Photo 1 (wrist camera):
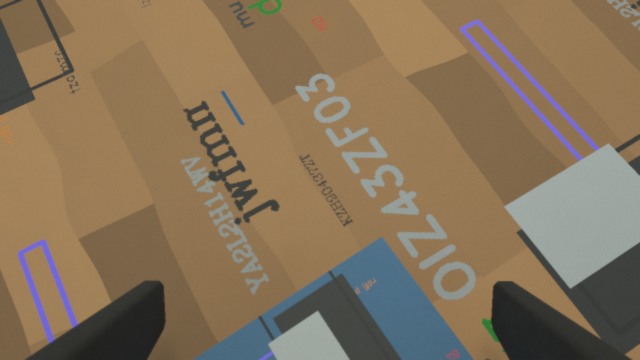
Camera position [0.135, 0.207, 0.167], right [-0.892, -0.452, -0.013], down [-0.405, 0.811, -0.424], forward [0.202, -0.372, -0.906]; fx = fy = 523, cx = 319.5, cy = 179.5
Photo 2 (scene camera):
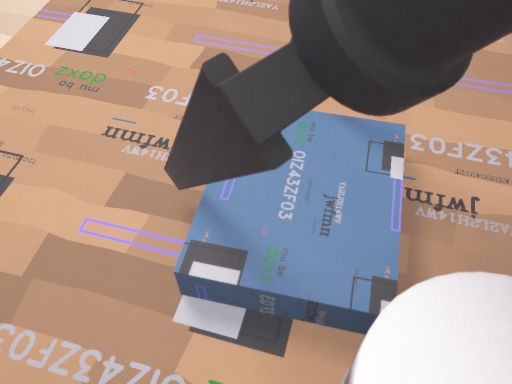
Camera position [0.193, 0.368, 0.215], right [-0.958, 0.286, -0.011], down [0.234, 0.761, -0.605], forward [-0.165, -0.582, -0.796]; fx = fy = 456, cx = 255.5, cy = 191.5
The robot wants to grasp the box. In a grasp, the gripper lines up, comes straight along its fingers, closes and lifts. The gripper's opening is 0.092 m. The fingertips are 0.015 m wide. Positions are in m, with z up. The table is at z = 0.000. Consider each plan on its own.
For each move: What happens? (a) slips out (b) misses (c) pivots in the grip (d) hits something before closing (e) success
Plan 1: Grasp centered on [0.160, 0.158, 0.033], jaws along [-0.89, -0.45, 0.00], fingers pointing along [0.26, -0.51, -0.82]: b
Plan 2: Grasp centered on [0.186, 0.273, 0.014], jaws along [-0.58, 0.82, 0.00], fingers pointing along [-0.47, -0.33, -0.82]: a
